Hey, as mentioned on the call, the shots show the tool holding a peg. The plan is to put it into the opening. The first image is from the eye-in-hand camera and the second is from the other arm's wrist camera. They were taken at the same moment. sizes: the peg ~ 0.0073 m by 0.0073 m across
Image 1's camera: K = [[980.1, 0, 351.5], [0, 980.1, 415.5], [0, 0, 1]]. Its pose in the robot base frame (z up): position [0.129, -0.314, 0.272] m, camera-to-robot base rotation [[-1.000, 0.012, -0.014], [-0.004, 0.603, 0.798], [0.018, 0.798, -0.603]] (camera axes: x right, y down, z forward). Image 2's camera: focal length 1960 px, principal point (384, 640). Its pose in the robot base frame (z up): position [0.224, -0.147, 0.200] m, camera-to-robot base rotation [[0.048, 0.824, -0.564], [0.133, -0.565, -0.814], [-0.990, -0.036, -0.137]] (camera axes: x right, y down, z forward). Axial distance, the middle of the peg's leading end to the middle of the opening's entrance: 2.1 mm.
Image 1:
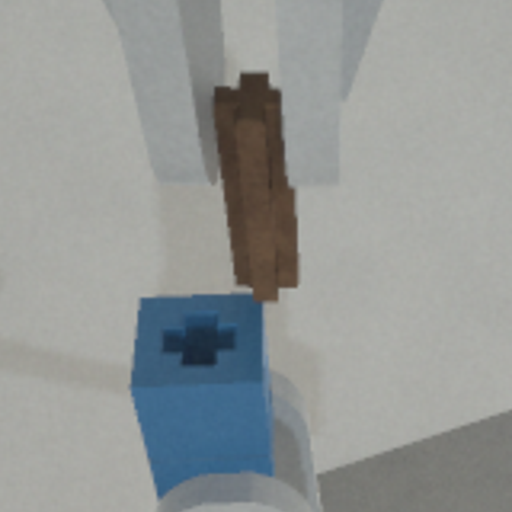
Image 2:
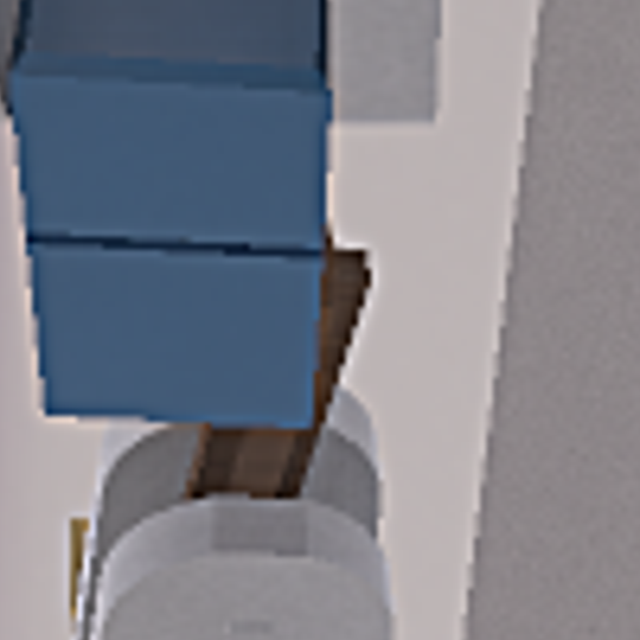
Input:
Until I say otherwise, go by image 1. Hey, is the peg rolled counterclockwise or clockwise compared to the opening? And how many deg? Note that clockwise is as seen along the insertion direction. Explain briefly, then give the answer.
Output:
Across its leading end, its midline runs from (237, 279) to (298, 280)
Matched to the opening, that would run from (237, 280) to (298, 278)
So it's rolled about 4° clockwise
Answer: clockwise, 4°
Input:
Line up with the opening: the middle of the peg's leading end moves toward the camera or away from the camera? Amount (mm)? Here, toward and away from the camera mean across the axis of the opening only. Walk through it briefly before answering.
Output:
Image 1: leading end at (267, 279), opening at (199, 337)
Image 2: leading end at (312, 257), opening at (185, 324)
Let g be the gap along the axis, d the offset away from image 1's camera, and s the offset to the right in image 1
s ≈ 8.7 mm
In image 1 it looks 5.6 mm out along the axis: 0.72 g + 0.7 d - 0.04 s = 5.6
In image 2 it looks 7.6 mm across the axis (right is positive): 0.99 d + 0.16 s = 7.6
Solving: g = 2.2 mm, d = 6.3 mm
Answer: toward, 6.3 mm
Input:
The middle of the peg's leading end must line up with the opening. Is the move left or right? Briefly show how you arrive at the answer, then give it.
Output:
Leading end at (267, 279), opening at (199, 337)
Gap along the axis ≈ 2.1 mm
Pushed straight in, it lands at (269, 293)
Its miss has a component of 74.7 px right
Scale that way ≈ 8.56 px/mm
Offset = 74.7 / 8.56 = 8.7 mm
Answer: left
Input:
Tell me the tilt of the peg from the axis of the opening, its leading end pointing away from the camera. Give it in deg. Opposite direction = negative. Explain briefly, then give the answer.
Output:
Leading end at (267, 279)
20 mm back along its center line: (256, 154)
If it were straight, that would be at (255, 133)
The difference has a component of 19.2 px toward the camera
At about 5.7 px/mm, that's 19.2 / 5.7 = 3.4 mm
Its tail end leans asin(3.4 / 20) = 10° that way, so its leading end points away from the camera
Answer: 10
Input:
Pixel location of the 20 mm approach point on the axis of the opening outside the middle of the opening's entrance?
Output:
(175, 195)
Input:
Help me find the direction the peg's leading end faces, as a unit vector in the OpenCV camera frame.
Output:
[-0.02, 0.51, 0.86]
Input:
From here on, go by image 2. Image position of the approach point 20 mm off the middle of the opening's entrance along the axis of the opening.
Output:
(188, 538)
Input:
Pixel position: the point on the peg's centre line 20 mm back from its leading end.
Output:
(250, 462)
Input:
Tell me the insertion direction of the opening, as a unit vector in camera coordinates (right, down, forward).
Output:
[0.07, -0.57, -0.82]
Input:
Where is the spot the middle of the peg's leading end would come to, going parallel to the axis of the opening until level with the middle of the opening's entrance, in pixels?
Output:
(313, 231)
